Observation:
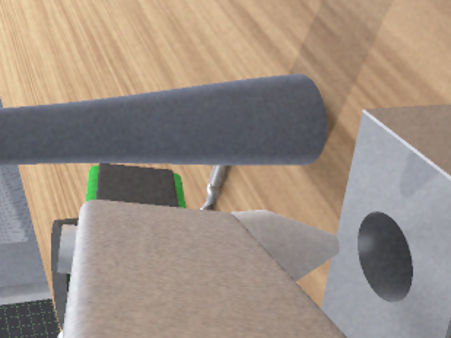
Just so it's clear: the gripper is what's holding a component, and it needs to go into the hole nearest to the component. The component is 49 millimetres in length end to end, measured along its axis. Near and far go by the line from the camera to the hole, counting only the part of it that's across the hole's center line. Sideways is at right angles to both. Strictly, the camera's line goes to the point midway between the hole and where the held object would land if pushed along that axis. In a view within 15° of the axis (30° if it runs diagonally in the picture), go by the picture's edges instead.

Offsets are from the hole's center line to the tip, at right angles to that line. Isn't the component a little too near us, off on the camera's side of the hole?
No
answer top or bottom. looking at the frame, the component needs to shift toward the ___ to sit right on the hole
bottom
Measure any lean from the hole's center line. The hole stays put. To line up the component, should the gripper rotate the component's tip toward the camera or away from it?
Rotate the tip 5° away from the camera.
